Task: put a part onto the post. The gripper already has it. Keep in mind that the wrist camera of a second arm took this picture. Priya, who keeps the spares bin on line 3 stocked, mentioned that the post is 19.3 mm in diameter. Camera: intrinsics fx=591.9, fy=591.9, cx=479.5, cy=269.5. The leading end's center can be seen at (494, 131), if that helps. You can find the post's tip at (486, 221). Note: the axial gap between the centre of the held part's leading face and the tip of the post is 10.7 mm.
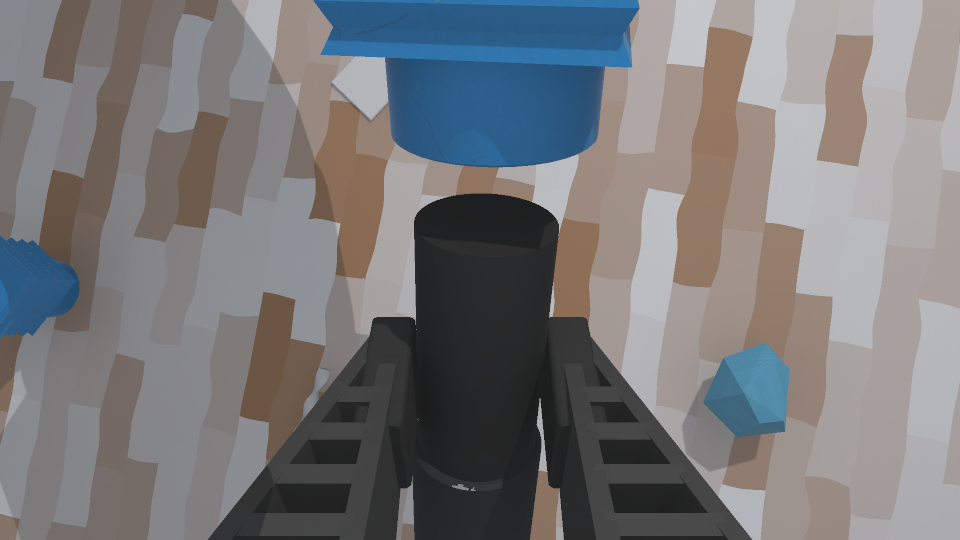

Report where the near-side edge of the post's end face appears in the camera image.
(484, 256)
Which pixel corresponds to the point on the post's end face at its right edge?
(558, 225)
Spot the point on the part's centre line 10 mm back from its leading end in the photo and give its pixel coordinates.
(495, 51)
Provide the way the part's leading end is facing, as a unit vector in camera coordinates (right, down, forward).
[0.00, 0.86, 0.51]
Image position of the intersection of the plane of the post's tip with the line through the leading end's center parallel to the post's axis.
(490, 206)
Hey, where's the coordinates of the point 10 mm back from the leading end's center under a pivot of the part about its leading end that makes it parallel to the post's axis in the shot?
(498, 51)
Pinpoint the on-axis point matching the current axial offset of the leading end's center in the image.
(490, 143)
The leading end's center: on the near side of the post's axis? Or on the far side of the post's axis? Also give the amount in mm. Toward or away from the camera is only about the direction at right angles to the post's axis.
5 mm to the far side
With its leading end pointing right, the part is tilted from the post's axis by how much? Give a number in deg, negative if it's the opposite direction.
2
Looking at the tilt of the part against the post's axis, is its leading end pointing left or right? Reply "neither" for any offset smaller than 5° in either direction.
neither
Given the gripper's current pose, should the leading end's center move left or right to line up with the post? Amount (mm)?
0 mm
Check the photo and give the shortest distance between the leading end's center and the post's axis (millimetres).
5
